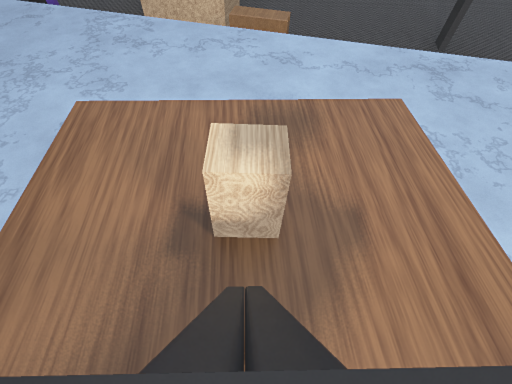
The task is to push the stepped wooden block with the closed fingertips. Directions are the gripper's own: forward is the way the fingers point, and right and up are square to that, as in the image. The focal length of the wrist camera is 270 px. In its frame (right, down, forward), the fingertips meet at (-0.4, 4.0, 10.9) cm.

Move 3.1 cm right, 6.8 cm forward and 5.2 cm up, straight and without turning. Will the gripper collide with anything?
Yes.

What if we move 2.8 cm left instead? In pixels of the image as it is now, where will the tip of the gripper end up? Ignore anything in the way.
(175, 291)

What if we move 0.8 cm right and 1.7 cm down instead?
(264, 324)
